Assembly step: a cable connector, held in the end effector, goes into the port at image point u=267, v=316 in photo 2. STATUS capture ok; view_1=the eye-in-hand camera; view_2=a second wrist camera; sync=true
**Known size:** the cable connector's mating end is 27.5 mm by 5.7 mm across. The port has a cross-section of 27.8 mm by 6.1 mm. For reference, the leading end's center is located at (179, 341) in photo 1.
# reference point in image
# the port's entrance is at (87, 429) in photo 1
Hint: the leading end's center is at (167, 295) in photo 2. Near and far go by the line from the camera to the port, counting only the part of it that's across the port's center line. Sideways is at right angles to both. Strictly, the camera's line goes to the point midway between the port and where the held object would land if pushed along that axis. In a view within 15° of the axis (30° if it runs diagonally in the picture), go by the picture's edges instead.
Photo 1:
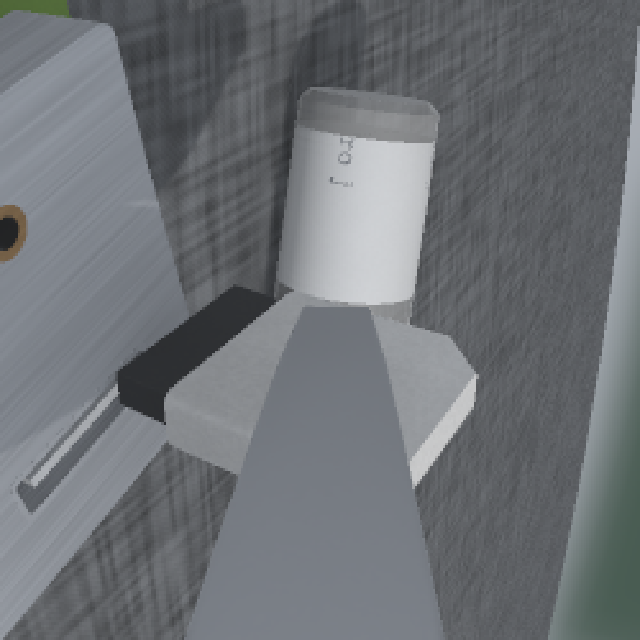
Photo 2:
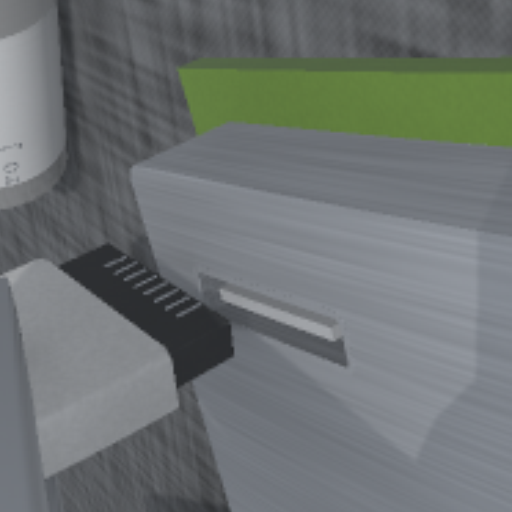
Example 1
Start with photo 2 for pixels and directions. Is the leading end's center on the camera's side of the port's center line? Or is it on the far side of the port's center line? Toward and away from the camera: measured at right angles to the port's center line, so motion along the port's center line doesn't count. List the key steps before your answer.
Photo 2: leading end at (167, 295), port at (267, 316)
Photo 1: leading end at (179, 341), port at (87, 429)
Let g be the gap along the axis, d the offset away from photo 2's camera, and s the offset downward in photo 2
s ≈ -8.1 mm
In photo 2 it looks 9.8 mm out along the axis: 0.89 g + 0.45 d + 0.02 s = 9.8
In photo 1 it looks -17.2 mm across the axis (down is positive): -1.0 d - 0.02 s = -17.2
Solving: g = 2.4 mm, d = 17.4 mm
Answer: Far side
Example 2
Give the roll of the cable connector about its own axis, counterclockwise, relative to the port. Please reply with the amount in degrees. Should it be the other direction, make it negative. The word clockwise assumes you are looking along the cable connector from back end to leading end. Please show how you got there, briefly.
Across its leading end, its midline runs from (164, 277) to (170, 313)
Matched to the port, that would run from (162, 276) to (173, 314)
So it's rolled about 13° clockwise
Answer: -13
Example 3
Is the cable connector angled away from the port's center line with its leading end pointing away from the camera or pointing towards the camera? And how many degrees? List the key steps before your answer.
Leading end at (167, 295)
20 mm back along its center line: (34, 362)
If it were straight, that would be at (32, 362)
The difference has a component of 1.7 px towards the camera
At about 2.02 px/mm, that's 1.7 / 2.02 = 0.8 mm
Its back end leans asin(0.8 / 20) = 2° that way, so its leading end points away from the camera
Answer: 2° away
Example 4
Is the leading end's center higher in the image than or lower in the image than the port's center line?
Higher
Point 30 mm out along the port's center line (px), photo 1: (282, 510)
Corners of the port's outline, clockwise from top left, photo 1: (141, 347), (151, 377), (30, 515), (14, 488)
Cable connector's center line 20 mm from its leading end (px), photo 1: (300, 386)
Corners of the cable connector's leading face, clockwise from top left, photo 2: (108, 241), (231, 320), (235, 357), (114, 274)
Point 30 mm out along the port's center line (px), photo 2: (37, 438)
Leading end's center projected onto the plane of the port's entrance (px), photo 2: (182, 287)
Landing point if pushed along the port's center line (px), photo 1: (166, 336)
